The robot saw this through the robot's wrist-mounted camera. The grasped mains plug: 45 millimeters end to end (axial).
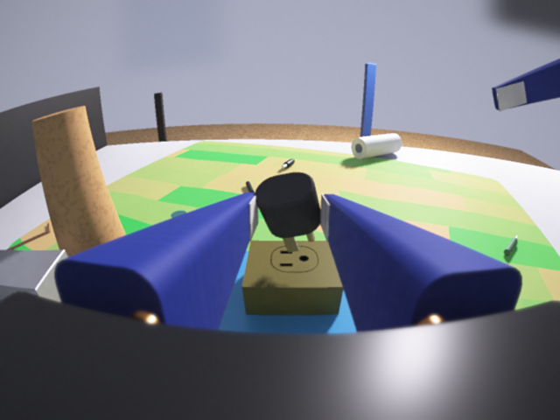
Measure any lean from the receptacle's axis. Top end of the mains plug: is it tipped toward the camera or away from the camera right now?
toward

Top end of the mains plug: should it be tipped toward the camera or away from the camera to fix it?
away

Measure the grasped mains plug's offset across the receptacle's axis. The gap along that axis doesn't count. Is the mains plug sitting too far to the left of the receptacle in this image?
No

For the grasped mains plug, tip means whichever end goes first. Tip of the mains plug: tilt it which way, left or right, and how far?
13° to the left
